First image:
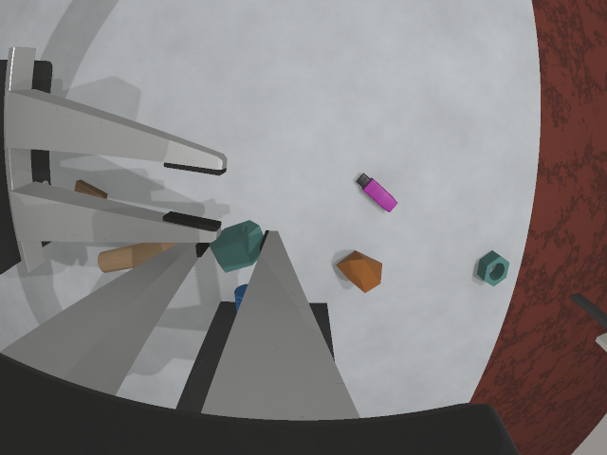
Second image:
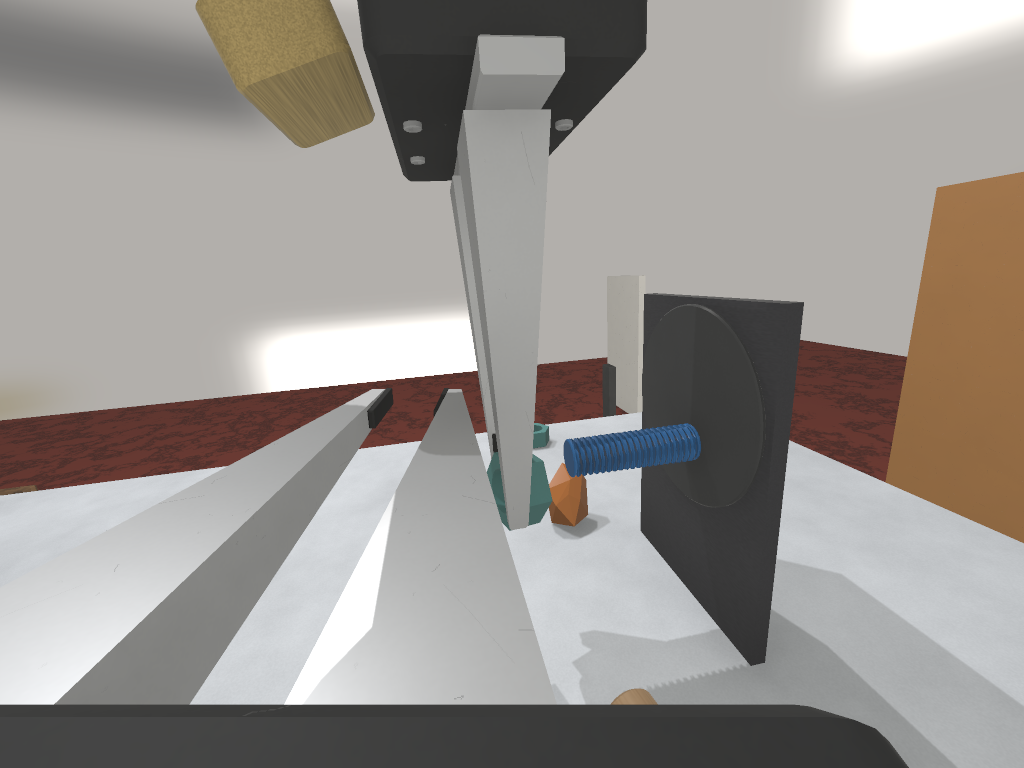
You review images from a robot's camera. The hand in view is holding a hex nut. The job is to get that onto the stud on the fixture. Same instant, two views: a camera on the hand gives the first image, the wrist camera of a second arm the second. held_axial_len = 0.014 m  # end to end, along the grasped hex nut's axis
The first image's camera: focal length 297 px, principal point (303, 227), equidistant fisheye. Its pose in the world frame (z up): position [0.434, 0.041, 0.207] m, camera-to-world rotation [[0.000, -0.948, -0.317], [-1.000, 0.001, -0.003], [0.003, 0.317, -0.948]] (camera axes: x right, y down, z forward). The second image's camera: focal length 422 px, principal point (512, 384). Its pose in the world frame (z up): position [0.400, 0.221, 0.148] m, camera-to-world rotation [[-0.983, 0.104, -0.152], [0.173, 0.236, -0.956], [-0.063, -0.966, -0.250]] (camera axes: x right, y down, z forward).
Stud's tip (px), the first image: (248, 290)
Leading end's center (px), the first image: (243, 256)
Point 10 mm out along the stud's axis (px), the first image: (247, 273)
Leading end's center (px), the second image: (532, 484)
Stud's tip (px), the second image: (568, 458)
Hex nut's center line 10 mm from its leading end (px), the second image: (510, 489)
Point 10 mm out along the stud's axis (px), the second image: (544, 461)
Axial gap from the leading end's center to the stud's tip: 16 mm
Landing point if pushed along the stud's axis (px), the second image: (571, 478)
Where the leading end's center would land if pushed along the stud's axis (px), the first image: (245, 283)
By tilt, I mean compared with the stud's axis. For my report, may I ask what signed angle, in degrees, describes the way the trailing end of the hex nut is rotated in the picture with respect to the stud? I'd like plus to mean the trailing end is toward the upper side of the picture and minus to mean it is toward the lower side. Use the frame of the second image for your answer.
-3°
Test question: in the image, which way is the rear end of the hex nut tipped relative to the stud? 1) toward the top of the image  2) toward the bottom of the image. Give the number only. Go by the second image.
2
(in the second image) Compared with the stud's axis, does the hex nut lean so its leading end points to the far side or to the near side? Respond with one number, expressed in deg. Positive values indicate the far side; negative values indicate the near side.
19
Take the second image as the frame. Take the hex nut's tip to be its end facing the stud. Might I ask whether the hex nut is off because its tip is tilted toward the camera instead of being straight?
No
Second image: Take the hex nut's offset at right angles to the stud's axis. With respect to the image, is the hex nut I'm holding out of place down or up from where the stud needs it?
down
